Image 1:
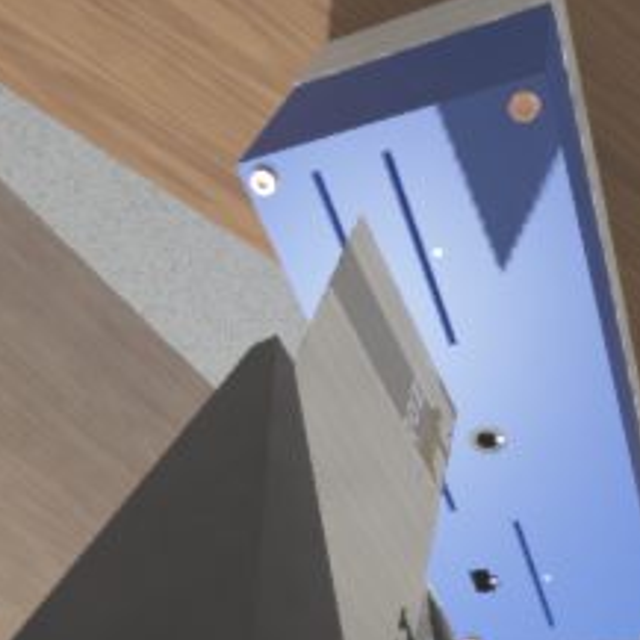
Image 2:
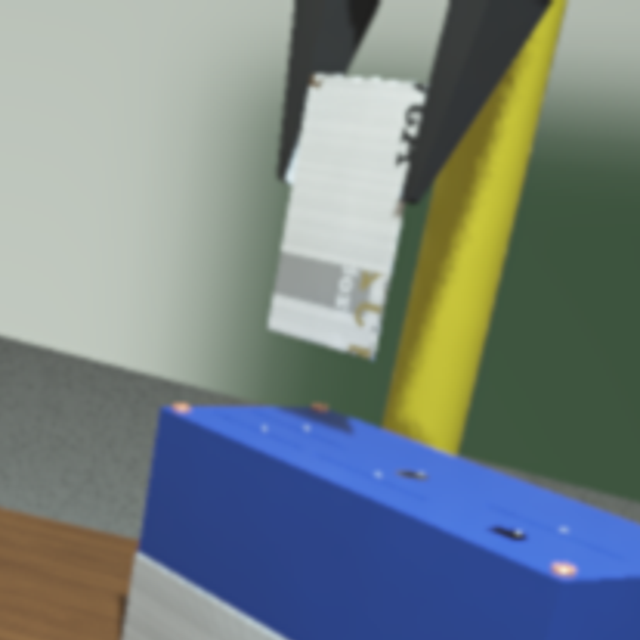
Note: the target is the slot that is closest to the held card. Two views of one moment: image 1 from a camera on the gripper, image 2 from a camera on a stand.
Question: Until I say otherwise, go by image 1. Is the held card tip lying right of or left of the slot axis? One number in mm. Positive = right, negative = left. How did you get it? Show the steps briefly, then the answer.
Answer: Tip at (412, 321), slot at (422, 255)
Gap along the axis ≈ 30.5 mm
Pushed straight in, it lands at (431, 252)
Its miss has a component of 8.0 px right
Scale that way ≈ 4.05 px/mm
Offset = 8.0 / 4.05 = 2.0 mm
Final answer: 2.0
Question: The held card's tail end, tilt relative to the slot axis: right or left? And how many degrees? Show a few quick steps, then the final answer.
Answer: Tip at (412, 321)
50 mm back along its center line: (365, 482)
If it were straight, that would be at (367, 482)
The difference has a component of 2.2 px left
At about 5.78 px/mm, that's 2.2 / 5.78 = 0.4 mm
Its tail end leans asin(0.4 / 50) = 0° that way
Final answer: 0 degrees
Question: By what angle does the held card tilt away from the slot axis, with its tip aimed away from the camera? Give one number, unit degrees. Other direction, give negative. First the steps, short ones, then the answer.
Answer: If it were straight, the held card would be seen about 35° from end-on
It's seen about 35° from end-on
Its tail end leans 35 - 35 = 0°
Final answer: 0
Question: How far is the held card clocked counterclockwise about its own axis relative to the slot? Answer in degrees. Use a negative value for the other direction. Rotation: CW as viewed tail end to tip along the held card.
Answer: 4
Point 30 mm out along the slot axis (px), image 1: (402, 323)
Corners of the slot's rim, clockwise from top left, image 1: (385, 157), (390, 156), (454, 340), (449, 340)
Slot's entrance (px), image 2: (296, 429)
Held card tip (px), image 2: (318, 343)
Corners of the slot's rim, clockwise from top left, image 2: (252, 412), (255, 412), (343, 447), (340, 447)
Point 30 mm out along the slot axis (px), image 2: (313, 344)
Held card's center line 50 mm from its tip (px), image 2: (346, 193)
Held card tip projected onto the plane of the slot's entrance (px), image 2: (301, 428)
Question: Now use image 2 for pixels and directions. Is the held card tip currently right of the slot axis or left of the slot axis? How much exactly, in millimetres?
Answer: Right, 1.8 mm
